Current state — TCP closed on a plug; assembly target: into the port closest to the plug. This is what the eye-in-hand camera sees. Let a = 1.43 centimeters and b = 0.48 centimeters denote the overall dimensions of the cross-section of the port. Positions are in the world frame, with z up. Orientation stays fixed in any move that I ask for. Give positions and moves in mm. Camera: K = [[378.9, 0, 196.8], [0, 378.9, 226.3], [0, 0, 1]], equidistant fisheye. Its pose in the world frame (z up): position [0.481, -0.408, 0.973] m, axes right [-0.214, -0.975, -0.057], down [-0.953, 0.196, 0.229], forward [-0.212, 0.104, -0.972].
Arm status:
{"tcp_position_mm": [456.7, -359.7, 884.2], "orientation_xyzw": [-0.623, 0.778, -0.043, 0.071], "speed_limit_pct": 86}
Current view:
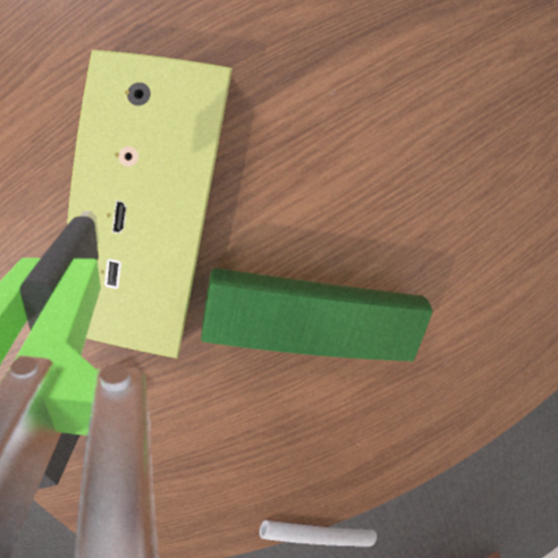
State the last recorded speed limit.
86%
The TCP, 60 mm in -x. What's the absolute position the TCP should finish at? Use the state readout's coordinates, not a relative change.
[396.7, -359.7, 884.2]
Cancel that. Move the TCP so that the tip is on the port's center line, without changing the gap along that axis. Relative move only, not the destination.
[-3.8, 1.3, 0.0]
